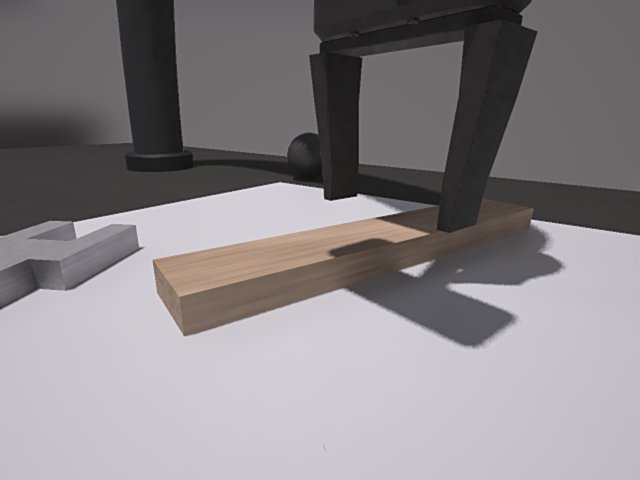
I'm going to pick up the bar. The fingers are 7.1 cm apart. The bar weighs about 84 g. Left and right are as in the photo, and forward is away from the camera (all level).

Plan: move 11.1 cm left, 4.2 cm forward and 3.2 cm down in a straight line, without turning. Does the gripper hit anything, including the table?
Yes
